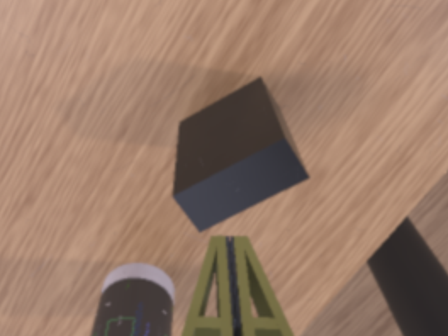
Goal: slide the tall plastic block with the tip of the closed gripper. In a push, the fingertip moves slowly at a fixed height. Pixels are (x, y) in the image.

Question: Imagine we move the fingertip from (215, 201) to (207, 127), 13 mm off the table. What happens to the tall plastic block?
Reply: It slides, and turns clockwise by about 35° (seen from above).
